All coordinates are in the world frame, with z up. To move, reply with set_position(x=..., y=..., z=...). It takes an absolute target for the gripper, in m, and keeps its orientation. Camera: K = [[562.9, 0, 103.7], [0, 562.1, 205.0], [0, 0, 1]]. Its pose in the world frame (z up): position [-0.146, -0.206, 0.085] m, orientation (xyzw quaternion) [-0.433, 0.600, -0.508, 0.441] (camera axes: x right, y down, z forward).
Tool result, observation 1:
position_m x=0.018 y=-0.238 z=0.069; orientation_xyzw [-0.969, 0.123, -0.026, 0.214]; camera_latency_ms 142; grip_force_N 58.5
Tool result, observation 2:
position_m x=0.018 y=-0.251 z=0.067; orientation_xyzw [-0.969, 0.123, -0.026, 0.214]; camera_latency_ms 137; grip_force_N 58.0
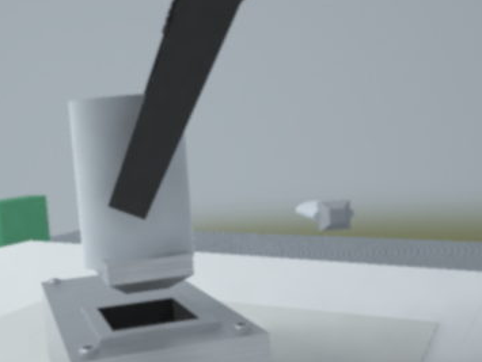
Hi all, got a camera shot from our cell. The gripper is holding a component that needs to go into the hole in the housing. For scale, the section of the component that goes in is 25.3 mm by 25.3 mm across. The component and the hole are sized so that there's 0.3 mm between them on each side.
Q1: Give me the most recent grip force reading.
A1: 58.0 N
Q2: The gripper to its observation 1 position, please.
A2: set_position(x=0.018, y=-0.238, z=0.069)
